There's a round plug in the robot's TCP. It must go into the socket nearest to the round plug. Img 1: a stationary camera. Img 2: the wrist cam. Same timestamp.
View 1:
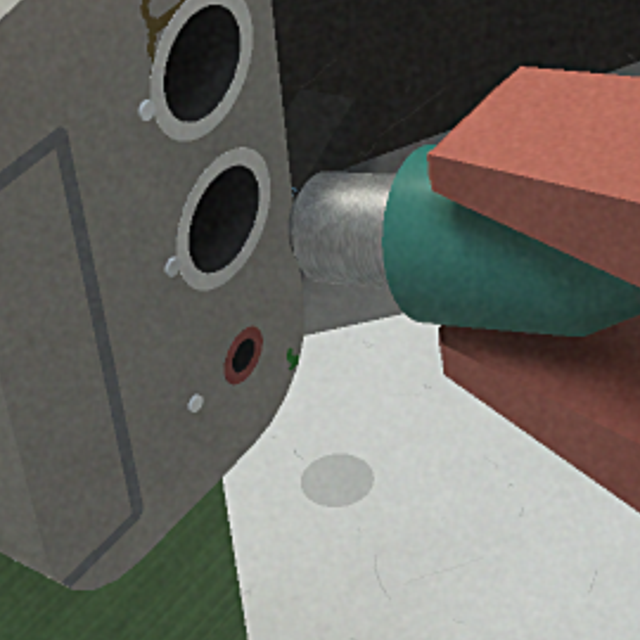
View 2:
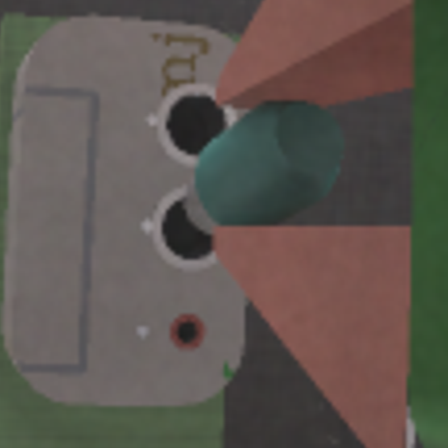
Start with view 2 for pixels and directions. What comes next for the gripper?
Swing the round plug's rear end 14° toward the bottom of the picture and 8° to the near side, pivoting on its leading end. Shift the round plug 3.9 mm toward the bottom of the picture. Then slide it straight in.
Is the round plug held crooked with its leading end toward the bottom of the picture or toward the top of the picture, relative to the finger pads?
down
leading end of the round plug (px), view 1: (310, 226)
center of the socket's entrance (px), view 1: (224, 219)
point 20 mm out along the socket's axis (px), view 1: (383, 284)
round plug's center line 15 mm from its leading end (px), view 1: (439, 234)
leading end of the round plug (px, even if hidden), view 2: (209, 206)
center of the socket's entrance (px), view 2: (192, 228)
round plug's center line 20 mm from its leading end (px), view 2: (258, 173)
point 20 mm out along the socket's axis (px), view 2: (223, 228)
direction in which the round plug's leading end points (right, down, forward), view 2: [-0.41, 0.27, 0.87]
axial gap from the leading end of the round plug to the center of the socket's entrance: 11.4 mm
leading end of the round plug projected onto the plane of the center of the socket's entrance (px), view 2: (192, 207)
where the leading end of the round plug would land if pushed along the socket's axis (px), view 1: (219, 190)
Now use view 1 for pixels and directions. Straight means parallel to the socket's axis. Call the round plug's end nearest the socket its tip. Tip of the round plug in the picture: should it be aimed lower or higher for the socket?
higher
